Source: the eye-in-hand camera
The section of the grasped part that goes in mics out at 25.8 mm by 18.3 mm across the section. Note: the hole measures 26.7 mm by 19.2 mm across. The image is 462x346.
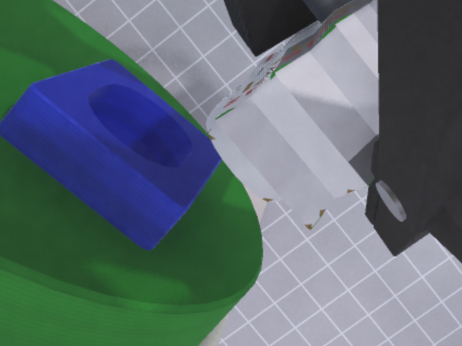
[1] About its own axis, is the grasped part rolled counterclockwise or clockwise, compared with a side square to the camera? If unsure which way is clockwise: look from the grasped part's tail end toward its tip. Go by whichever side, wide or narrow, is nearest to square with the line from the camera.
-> Counterclockwise
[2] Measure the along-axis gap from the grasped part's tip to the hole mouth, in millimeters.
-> 9.1
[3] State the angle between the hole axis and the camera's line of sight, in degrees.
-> 71
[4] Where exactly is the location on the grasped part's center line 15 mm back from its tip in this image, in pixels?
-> (314, 98)
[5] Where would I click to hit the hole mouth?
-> (144, 123)
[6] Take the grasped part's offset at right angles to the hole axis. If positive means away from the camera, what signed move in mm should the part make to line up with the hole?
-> +5.5 mm
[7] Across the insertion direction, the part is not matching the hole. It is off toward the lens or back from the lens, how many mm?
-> Toward the lens, 5.5 mm.
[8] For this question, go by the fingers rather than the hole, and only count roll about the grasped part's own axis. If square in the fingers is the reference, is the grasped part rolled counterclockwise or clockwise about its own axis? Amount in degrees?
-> 27 degrees counterclockwise
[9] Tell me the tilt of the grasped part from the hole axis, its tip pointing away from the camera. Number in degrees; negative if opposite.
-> +1
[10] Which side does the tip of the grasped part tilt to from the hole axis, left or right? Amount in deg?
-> 10 degrees left
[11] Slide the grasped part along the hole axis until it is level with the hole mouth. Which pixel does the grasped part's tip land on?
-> (210, 192)
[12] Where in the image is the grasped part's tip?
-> (245, 153)
